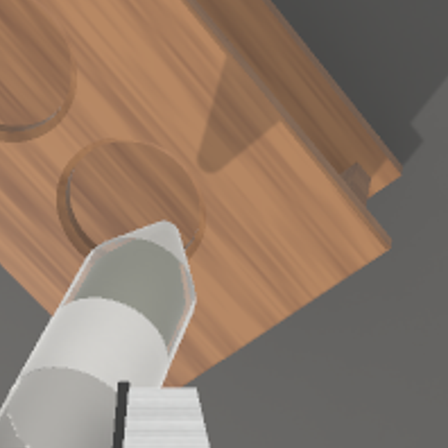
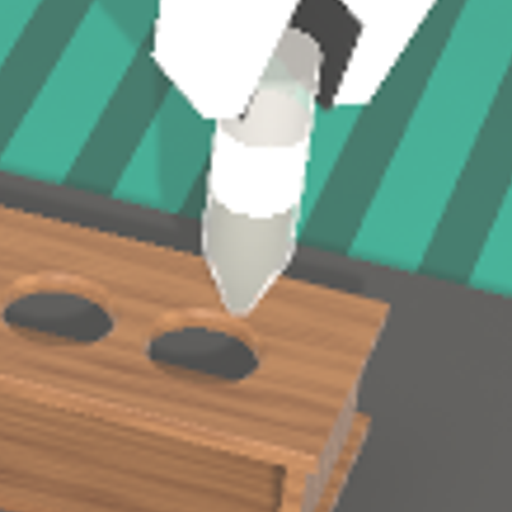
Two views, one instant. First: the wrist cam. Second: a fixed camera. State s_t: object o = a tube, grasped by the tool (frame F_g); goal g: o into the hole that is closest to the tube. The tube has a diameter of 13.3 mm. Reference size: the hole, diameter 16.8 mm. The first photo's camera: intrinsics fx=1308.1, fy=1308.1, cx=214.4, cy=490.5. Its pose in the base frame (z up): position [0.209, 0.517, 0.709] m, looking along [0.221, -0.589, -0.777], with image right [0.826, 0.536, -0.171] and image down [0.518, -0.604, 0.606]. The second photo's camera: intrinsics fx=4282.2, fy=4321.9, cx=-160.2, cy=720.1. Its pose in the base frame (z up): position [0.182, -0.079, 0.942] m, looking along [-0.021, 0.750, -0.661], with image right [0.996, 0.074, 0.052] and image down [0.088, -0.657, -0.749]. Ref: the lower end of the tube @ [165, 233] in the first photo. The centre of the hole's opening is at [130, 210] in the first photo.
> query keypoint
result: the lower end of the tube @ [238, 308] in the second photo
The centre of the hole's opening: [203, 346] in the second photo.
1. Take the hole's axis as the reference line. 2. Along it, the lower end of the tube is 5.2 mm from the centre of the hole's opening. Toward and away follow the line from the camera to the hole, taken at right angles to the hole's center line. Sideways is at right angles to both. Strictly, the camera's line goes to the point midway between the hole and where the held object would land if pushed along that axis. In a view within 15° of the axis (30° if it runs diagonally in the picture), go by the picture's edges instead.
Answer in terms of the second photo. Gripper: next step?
Swing the tube's rear end 6° farther from the camera, pivoting on its tip. Shift the tube 4.3 mm left and 3.2 mm closer to the camera. Then push it straight in.

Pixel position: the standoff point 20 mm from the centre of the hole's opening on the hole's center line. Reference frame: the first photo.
[90, 290]

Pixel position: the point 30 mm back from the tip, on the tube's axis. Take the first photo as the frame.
[89, 387]

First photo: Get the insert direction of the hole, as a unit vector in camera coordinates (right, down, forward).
[0.17, -0.61, 0.78]

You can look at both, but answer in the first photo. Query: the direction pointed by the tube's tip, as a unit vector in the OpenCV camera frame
[0.23, -0.66, 0.71]

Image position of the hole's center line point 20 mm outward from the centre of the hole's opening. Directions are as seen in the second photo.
[218, 234]

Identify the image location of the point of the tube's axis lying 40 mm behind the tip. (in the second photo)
[268, 95]

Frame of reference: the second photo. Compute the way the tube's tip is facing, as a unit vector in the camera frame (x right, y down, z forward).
[-0.04, 0.68, 0.74]

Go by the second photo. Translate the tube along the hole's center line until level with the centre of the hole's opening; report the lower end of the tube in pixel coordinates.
[234, 337]

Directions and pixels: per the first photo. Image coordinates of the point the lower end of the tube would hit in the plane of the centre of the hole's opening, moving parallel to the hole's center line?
[174, 213]

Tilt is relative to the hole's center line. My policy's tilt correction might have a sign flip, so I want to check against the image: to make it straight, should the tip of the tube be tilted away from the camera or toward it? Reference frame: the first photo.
The tip should be tilted away from the camera.

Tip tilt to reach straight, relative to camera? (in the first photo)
6° away from the camera.
